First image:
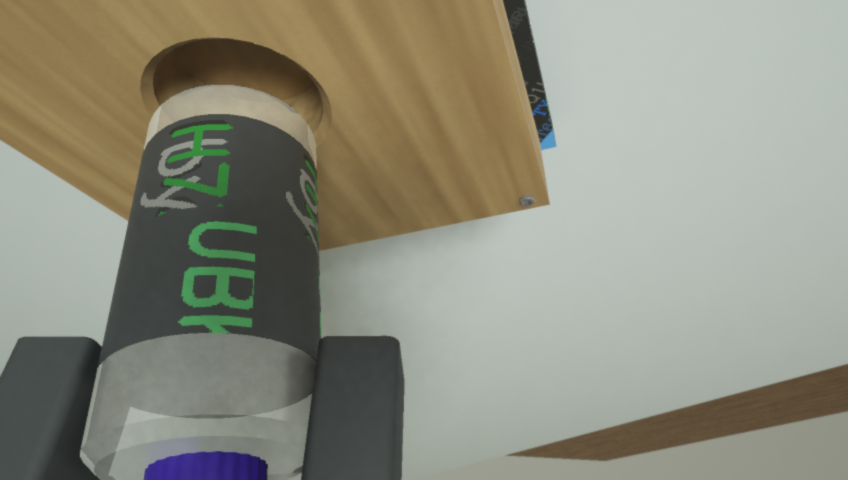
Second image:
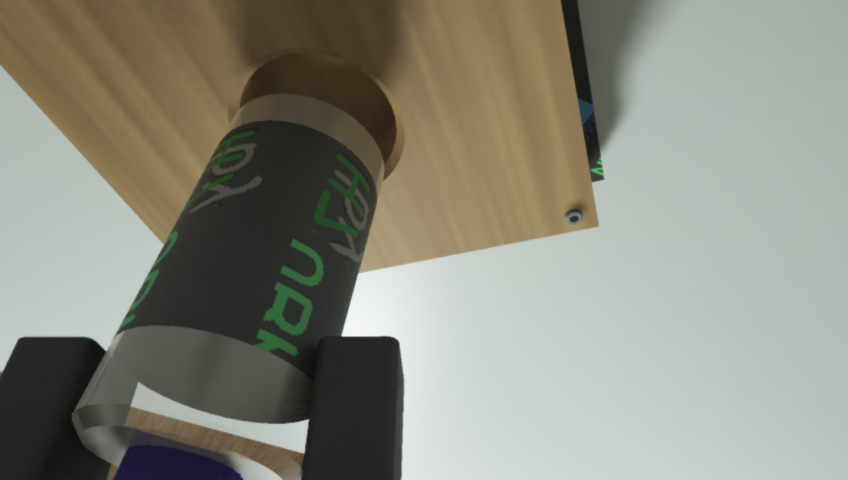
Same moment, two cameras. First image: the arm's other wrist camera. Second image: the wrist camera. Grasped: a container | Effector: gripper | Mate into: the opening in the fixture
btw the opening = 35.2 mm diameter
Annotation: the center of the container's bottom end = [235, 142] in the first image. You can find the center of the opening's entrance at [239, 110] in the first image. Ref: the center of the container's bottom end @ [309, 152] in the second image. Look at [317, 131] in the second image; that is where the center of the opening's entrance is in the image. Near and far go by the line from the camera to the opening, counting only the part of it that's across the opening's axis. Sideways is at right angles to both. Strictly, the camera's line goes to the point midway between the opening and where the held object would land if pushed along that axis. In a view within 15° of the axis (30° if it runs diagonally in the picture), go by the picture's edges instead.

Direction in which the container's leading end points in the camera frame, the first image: [-0.12, -0.81, 0.57]
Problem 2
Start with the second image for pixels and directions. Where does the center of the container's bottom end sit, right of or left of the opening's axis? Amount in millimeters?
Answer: 0 mm
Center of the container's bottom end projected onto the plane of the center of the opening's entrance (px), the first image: [240, 111]
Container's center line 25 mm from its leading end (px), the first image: [227, 239]
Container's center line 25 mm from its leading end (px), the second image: [273, 244]
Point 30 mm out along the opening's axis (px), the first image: [220, 231]
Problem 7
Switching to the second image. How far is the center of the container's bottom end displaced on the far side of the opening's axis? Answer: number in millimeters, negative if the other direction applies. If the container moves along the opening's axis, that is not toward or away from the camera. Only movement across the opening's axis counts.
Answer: 0
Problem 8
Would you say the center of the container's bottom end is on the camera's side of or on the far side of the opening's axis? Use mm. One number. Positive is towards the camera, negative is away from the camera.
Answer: 0
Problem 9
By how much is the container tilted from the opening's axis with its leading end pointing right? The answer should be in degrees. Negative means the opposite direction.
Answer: 3
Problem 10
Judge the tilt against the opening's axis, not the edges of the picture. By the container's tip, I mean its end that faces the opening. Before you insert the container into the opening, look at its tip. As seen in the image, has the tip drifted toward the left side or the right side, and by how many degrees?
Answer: The right side, 3 degrees
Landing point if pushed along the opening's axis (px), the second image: [316, 129]
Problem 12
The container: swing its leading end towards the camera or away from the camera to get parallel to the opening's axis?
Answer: Away
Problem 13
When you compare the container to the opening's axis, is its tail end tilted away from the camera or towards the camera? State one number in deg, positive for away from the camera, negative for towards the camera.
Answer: 8
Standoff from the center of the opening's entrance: 8 mm
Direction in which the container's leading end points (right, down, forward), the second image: [0.15, -0.78, 0.61]
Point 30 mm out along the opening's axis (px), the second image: [287, 223]
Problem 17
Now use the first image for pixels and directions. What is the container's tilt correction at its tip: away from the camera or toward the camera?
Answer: The tip needs 8° toward the camera.
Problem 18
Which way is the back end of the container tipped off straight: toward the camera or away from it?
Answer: The back end is tipped toward the camera.
